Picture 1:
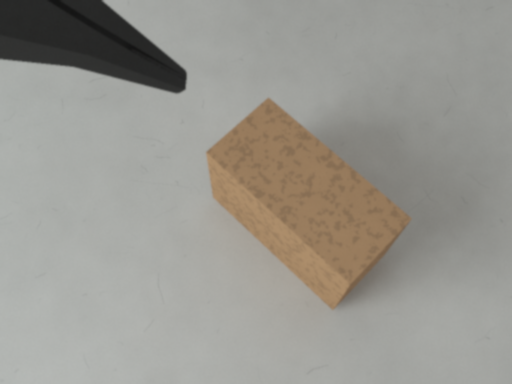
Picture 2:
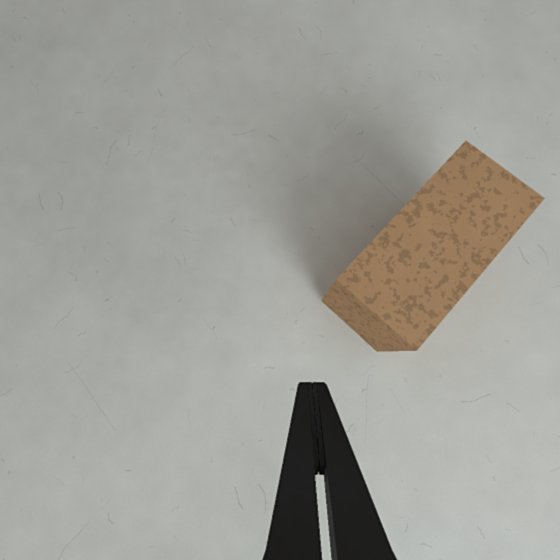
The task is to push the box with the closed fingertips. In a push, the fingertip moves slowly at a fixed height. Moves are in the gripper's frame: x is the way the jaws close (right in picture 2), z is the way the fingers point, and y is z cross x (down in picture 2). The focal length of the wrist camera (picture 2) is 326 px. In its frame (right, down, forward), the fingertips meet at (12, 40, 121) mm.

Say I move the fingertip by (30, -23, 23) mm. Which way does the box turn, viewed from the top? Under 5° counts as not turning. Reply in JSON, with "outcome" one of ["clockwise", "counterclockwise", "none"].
{"outcome": "none"}

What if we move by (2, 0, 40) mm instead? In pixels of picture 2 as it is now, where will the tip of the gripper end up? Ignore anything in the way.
(309, 318)

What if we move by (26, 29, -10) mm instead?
(375, 456)
